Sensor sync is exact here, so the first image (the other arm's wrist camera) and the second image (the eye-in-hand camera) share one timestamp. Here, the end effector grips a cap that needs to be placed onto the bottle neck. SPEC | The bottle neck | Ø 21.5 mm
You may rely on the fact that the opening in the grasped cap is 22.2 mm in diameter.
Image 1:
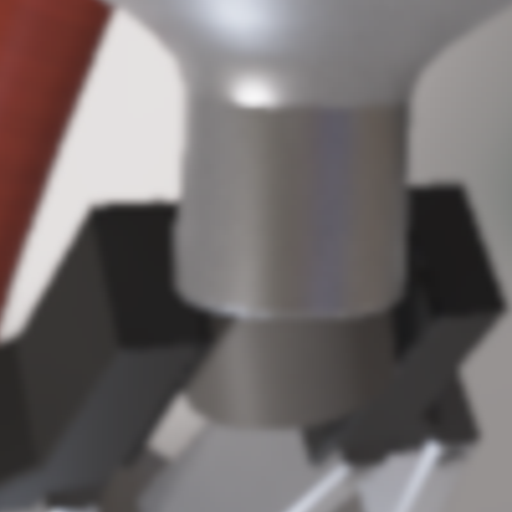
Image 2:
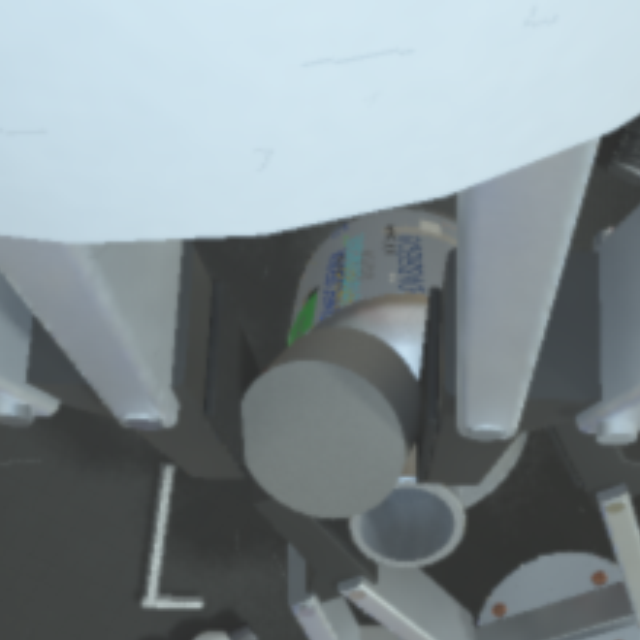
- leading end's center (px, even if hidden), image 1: (274, 260)
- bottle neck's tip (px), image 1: (289, 291)
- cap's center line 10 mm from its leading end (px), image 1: (284, 338)
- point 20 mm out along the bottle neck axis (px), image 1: (280, 494)
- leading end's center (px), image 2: (346, 403)
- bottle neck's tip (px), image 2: (406, 525)
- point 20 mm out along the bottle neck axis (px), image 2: (408, 602)
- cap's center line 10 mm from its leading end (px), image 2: (328, 429)
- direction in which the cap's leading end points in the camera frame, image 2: [0.22, -0.51, 0.83]
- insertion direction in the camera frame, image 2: [0.00, -0.63, 0.78]
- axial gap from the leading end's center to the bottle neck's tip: 4 mm
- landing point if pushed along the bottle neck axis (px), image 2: (346, 391)
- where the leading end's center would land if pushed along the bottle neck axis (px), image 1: (276, 230)

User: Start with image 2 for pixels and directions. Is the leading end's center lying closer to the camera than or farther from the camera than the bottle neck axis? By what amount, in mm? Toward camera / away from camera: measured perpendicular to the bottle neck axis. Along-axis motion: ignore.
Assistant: 28 mm closer

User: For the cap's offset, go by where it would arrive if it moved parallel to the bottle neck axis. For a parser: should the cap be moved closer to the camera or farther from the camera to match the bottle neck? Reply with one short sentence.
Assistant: It should be moved farther from the camera.

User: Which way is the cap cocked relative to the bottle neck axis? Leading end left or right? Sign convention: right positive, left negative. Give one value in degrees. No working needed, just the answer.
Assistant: 13

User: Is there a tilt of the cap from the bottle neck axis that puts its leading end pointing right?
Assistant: yes

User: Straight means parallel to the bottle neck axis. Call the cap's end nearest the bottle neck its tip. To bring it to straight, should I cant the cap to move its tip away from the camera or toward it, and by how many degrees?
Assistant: Tip toward the camera, 7°
